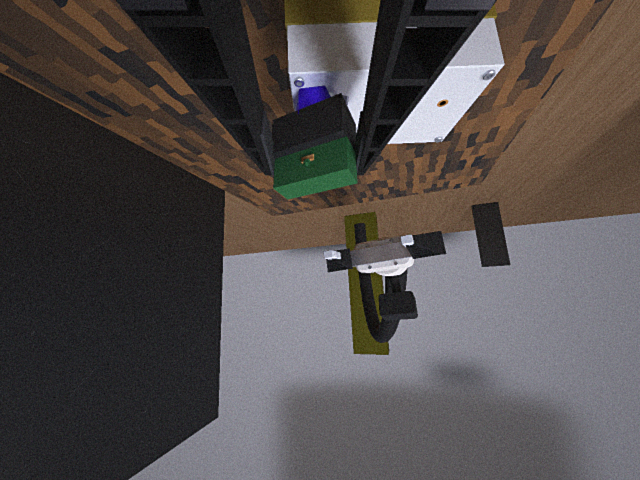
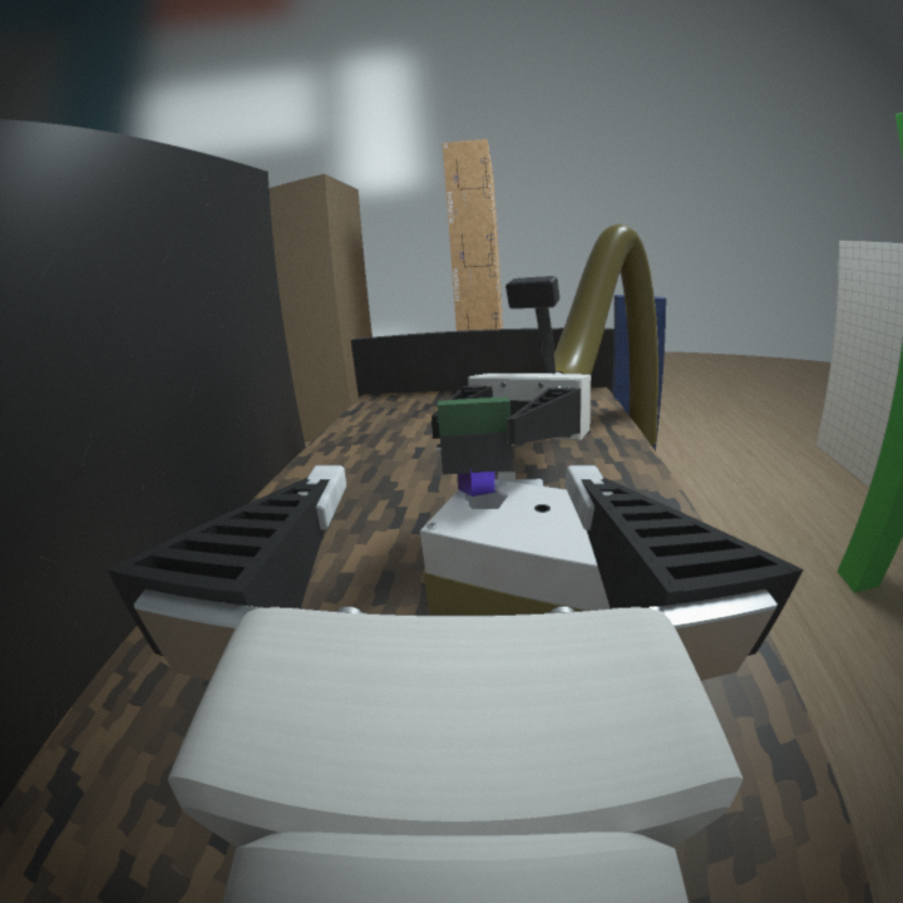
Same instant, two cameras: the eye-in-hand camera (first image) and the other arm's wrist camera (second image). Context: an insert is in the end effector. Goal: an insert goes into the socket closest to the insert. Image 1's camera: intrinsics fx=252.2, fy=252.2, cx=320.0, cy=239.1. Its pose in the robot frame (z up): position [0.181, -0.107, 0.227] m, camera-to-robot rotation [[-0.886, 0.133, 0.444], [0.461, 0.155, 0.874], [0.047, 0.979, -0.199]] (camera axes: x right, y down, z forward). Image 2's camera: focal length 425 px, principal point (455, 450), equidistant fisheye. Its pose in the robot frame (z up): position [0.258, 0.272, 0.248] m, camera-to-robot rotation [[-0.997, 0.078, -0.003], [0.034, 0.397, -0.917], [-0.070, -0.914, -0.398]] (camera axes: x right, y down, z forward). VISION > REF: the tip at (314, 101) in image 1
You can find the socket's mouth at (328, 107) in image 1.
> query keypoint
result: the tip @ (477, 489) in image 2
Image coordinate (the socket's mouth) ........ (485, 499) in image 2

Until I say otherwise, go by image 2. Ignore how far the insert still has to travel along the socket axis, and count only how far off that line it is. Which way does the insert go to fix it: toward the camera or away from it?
Toward the camera, 11.0 mm.

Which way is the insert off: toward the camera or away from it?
Away from the camera, 11.0 mm.

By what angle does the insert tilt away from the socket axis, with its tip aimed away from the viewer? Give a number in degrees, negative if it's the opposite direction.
-7

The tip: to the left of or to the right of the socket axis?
Left

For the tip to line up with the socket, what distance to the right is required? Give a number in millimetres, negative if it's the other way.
5.0

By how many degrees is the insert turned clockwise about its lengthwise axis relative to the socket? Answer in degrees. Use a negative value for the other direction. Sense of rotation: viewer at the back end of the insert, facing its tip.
-25
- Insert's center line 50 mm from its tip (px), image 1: (314, 169)
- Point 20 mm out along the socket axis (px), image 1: (330, 134)
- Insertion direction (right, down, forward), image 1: [-0.05, -0.98, 0.20]
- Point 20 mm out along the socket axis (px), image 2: (484, 471)
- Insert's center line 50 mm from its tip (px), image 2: (474, 417)
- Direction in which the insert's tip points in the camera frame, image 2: [0.06, 0.96, 0.29]
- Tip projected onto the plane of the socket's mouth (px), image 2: (478, 491)
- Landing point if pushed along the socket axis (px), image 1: (314, 99)
